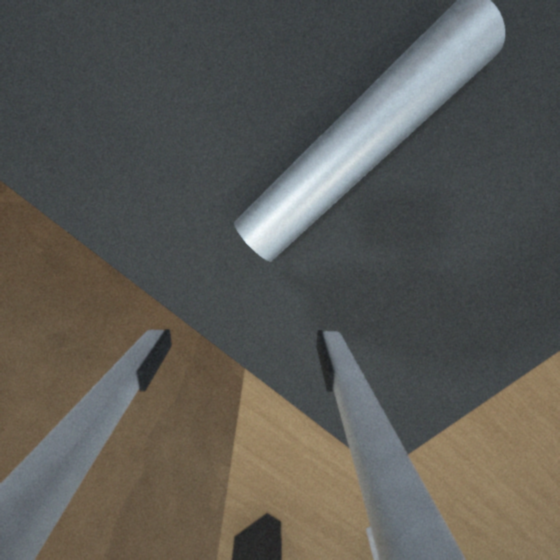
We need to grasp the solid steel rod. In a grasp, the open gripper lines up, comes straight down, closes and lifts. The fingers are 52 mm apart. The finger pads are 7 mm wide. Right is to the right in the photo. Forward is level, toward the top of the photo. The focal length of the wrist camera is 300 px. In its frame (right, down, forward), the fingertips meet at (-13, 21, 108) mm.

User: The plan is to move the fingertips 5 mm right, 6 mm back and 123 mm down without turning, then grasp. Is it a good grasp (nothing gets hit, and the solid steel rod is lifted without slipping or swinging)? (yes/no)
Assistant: no

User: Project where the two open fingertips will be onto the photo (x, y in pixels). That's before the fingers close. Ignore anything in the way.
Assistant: (231, 258) and (300, 259)

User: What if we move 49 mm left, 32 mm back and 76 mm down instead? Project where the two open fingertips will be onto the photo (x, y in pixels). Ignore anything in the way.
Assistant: (137, 318) and (221, 319)

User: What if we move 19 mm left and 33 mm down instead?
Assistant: (153, 299) and (266, 300)

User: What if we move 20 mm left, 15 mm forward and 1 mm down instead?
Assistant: (108, 298) and (259, 299)

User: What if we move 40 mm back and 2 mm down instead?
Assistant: (185, 419) and (311, 419)

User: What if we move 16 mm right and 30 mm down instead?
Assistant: (228, 302) and (342, 303)

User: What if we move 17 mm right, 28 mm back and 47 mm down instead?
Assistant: (238, 336) and (334, 337)

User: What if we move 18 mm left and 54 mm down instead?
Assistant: (169, 283) and (268, 285)
